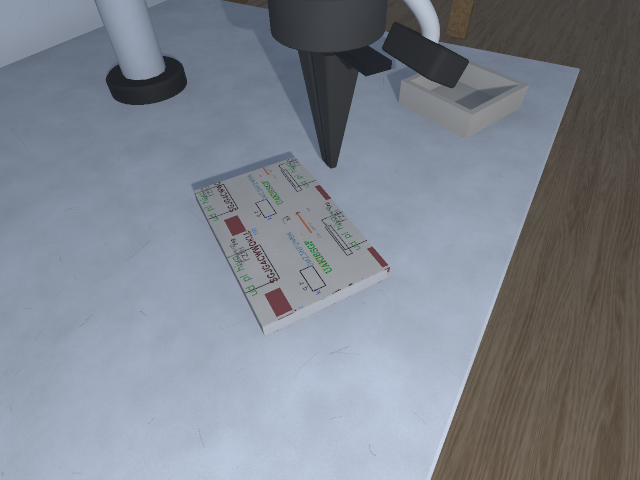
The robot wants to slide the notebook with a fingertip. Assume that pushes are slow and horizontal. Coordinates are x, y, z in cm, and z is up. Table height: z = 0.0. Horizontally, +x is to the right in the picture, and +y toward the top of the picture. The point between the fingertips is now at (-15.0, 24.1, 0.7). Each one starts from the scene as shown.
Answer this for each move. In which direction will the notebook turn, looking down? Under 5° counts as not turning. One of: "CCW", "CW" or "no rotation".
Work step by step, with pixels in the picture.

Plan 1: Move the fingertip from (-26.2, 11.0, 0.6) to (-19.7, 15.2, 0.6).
Center of mass: (282, 230)
Path: (170, 283) to (268, 237)
The line of the push goes through the center of mass.
That leaves almost no lever to turn it.
Answer: no rotation

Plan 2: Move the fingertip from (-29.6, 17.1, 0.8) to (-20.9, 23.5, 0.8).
Center of mass: (282, 230)
Path: (147, 220) to (263, 168)
Looking along the push, its line passes 7.5 cm left of the center of mass.
Pushing on the left turns it clockwise.
Answer: CW
